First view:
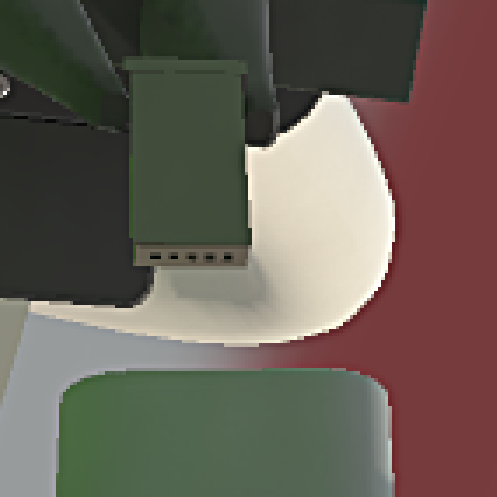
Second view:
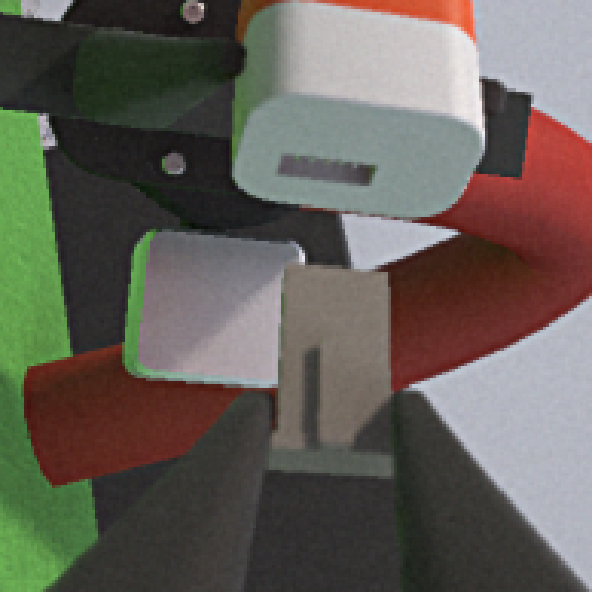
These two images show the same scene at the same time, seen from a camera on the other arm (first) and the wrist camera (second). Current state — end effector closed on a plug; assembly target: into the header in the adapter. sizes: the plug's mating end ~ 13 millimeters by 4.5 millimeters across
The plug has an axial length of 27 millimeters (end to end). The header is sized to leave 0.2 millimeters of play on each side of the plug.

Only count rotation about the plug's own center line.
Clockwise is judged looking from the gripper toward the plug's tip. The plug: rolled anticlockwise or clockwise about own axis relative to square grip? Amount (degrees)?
Clockwise, 8°
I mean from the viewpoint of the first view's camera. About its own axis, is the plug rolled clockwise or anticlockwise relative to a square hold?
Anticlockwise
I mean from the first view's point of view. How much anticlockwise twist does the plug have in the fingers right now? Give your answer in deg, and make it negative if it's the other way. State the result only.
+8
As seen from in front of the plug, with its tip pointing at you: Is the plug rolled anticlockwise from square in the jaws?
Yes
